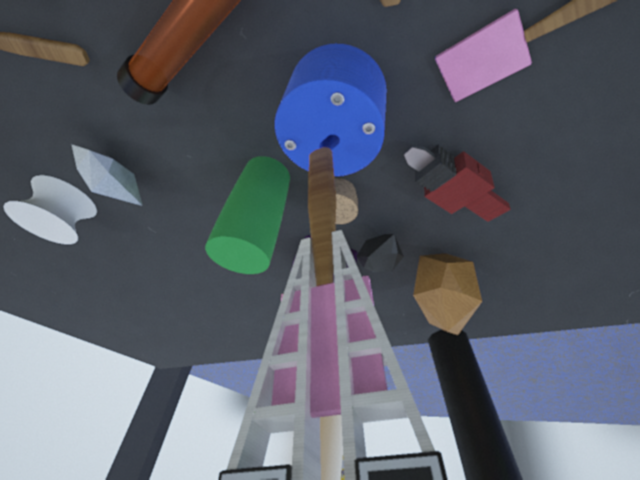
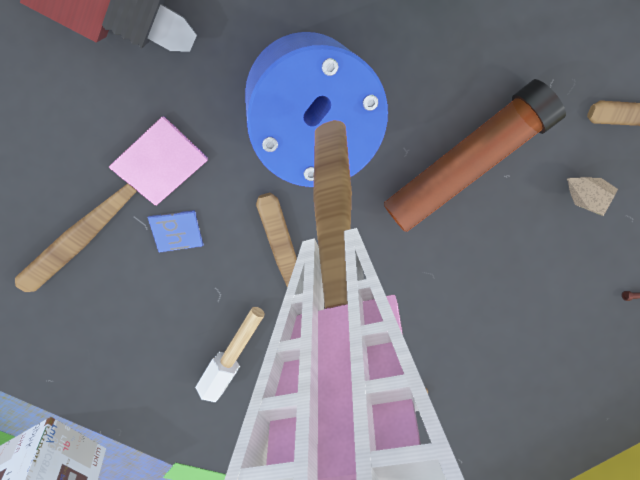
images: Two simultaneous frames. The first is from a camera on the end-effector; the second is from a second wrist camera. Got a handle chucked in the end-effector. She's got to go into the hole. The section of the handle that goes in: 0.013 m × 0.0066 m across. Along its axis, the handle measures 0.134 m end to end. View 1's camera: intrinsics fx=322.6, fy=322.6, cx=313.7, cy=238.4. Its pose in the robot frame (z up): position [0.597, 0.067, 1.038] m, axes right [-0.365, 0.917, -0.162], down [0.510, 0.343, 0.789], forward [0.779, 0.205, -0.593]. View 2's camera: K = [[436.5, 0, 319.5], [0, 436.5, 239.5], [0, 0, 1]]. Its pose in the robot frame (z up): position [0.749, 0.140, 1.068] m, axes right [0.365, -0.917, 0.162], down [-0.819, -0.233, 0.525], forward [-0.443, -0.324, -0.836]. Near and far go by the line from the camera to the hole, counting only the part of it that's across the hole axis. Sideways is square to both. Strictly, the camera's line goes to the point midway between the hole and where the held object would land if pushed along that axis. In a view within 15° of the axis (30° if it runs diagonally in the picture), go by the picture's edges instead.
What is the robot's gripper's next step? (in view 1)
Swing the handle's tail end 7° left and 12° away from the camera, pivoting on its leading end. Turn it 30° counterclockwise, as seen from its tail end. Shift the handle 4 mm right and 2 mm away from the camera. Then guide it straight in.
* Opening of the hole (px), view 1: (329, 143)
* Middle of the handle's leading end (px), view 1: (320, 151)
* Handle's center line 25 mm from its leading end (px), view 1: (321, 175)
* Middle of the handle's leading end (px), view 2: (330, 125)
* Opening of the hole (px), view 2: (317, 111)
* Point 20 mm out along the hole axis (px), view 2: (325, 125)
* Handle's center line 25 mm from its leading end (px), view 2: (331, 158)
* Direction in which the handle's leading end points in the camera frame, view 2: [0.00, -0.68, 0.74]
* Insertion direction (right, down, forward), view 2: [-0.16, -0.52, 0.84]
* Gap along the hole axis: 12 mm
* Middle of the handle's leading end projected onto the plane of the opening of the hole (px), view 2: (325, 117)
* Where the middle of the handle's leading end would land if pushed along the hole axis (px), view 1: (323, 138)
